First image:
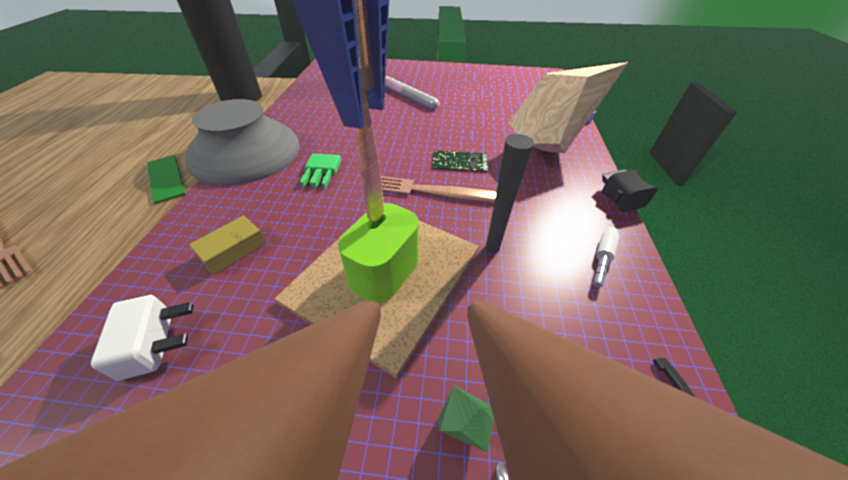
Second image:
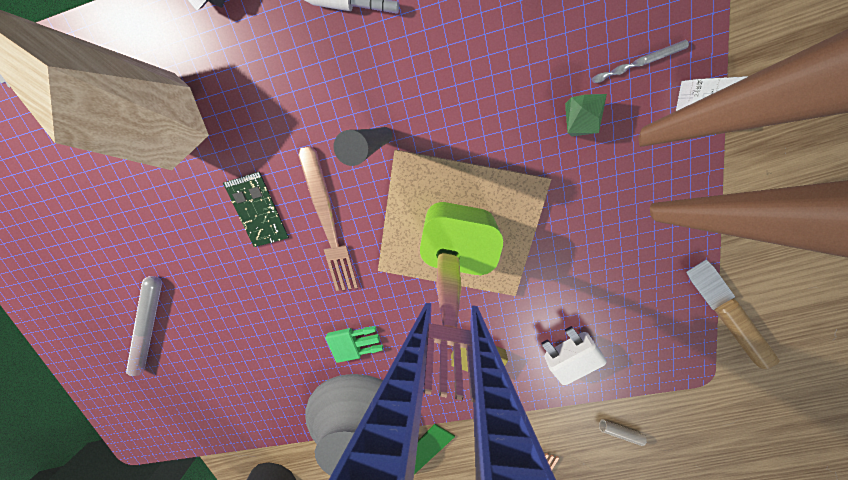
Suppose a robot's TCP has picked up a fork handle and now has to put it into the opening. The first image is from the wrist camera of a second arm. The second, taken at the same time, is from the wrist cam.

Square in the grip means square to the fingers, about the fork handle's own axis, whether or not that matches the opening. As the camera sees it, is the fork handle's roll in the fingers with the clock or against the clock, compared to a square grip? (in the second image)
with the clock
